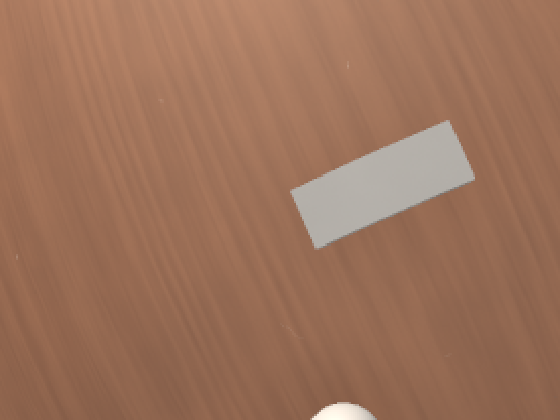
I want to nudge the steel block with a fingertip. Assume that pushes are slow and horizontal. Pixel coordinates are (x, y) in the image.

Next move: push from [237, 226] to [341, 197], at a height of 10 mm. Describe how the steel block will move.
It slides along with almost no turn.

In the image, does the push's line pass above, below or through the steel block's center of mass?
Through it

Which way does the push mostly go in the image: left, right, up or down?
right
